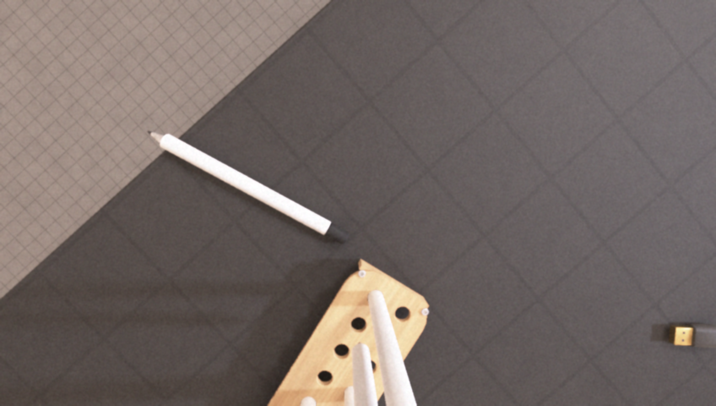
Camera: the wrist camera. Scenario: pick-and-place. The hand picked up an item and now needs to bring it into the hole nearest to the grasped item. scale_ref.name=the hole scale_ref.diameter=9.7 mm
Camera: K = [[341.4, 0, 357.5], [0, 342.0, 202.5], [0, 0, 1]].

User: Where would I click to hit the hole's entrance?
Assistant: (358,325)

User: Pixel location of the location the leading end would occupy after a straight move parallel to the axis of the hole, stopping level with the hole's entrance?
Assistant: (358,330)

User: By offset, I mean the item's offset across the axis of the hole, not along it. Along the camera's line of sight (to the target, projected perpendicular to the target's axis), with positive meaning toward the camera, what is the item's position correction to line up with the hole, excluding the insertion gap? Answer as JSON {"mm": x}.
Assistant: {"mm": 4}

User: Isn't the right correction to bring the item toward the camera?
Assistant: Yes

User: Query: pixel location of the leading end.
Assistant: (359,342)

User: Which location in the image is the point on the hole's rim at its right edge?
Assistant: (366,324)

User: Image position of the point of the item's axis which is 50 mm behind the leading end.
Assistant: (364,391)

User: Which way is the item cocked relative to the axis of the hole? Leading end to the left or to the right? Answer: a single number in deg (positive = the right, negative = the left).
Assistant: -1

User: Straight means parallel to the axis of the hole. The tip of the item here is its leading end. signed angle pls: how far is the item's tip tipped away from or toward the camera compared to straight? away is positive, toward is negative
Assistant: +4°

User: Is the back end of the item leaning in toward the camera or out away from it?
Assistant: toward

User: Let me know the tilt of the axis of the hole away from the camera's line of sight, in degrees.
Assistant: 24 degrees
